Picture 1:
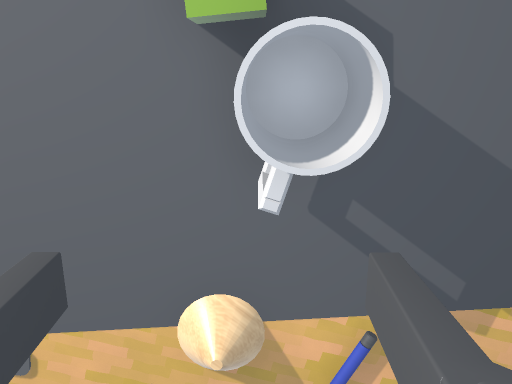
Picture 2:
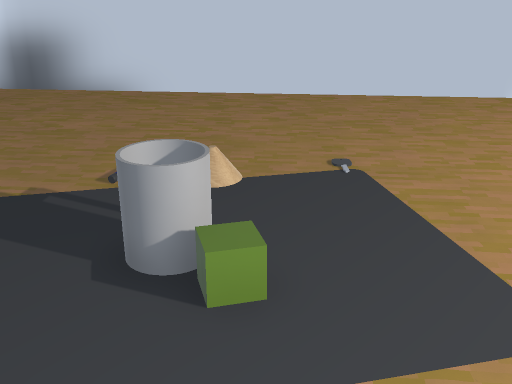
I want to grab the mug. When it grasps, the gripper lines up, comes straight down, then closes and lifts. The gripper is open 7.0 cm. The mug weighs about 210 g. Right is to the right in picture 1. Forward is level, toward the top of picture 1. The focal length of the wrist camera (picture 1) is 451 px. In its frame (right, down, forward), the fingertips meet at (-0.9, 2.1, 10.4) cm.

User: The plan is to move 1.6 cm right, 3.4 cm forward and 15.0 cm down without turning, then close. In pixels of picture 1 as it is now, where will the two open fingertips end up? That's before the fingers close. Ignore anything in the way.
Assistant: (203, 91) and (335, 91)

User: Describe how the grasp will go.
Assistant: It's held firmly, and lifts cleanly.

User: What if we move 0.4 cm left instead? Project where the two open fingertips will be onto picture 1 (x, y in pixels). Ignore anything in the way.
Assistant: (45, 280) and (348, 281)

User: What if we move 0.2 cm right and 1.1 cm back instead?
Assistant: (79, 321) and (373, 322)

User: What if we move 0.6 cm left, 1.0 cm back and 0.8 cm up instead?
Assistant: (25, 339) and (344, 340)
